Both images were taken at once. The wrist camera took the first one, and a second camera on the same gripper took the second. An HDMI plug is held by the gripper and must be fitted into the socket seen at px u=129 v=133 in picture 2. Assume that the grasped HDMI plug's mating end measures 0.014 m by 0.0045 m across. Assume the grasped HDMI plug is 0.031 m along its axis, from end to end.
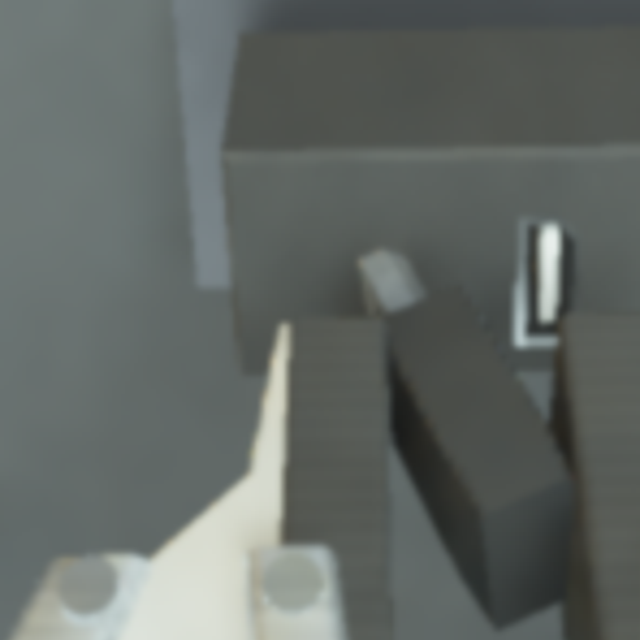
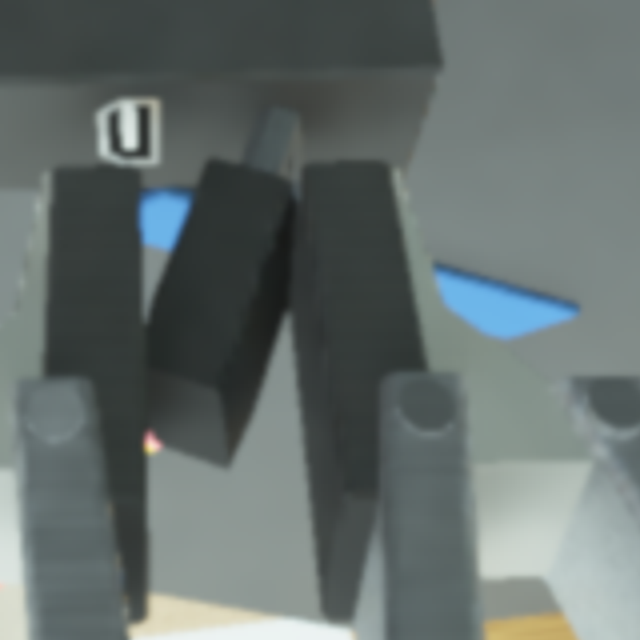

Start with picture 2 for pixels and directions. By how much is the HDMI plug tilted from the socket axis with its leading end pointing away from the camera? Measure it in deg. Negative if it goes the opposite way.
8
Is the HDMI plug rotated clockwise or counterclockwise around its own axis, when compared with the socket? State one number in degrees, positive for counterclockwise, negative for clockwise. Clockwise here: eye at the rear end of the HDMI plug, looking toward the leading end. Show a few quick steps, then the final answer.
Across its leading end, its midline runs from (261, 137) to (302, 148)
Matched to the socket, that would run from (261, 136) to (302, 150)
So it's rolled about 7° counterclockwise
Answer: 7
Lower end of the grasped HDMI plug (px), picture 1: (387, 297)
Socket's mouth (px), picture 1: (549, 282)
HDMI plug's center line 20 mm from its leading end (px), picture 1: (476, 457)
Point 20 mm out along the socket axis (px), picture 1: (573, 433)
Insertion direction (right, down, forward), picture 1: [0.01, -0.44, 0.90]
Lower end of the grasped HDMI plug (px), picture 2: (281, 142)
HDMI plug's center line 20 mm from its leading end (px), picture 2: (220, 314)
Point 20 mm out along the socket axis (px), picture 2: (133, 324)
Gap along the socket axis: 1.7 mm
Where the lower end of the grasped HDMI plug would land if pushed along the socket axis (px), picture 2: (280, 128)
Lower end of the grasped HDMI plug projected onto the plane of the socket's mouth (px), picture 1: (386, 286)
